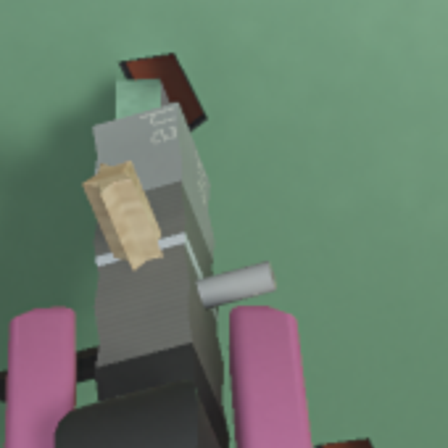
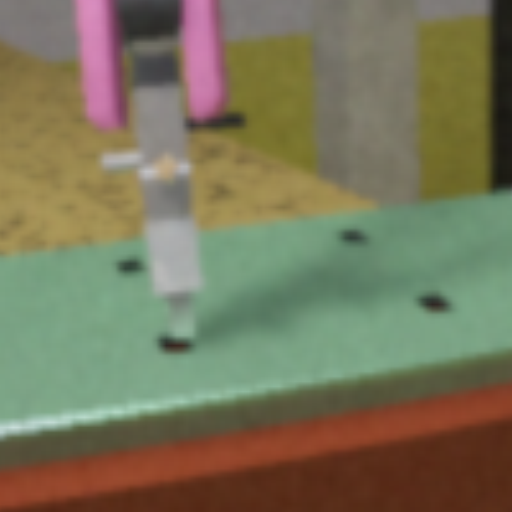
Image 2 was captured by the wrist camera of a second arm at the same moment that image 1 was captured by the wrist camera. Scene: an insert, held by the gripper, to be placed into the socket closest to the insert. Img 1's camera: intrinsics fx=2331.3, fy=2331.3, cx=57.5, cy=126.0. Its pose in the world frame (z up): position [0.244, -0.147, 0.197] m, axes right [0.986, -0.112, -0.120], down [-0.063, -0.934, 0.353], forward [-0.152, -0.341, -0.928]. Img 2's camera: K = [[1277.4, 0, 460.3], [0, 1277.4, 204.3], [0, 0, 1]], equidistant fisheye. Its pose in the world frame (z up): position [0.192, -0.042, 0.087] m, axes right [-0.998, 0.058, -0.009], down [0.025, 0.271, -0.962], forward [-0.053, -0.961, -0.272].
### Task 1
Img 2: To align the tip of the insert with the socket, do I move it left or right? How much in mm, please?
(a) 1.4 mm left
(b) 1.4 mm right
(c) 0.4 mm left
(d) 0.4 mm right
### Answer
a
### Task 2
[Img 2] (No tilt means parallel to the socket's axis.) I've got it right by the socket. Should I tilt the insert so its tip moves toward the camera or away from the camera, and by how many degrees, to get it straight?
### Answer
Tip away from the camera, 15°
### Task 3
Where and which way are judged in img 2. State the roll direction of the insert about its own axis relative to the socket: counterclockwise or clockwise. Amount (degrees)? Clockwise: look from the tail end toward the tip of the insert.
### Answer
clockwise, 8°
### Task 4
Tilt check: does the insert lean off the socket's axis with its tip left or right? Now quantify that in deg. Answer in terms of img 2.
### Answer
right, 2°
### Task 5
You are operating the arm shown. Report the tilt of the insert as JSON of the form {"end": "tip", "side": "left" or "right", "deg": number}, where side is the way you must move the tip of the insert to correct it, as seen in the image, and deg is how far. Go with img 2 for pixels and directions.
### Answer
{"end": "tip", "side": "left", "deg": 2}
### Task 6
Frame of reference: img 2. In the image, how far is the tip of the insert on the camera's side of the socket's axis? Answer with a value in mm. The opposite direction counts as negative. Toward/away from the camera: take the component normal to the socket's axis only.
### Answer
-0.3
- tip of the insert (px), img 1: (149, 108)
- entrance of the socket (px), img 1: (166, 97)
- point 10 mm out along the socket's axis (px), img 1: (156, 141)
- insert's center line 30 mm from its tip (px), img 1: (160, 348)
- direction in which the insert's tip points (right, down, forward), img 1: [0.01, -0.57, 0.82]
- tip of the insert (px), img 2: (183, 335)
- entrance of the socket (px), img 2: (174, 343)
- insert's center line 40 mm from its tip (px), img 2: (153, 56)
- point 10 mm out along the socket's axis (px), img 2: (168, 277)
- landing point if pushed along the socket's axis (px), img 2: (183, 341)
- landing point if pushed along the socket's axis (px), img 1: (150, 104)
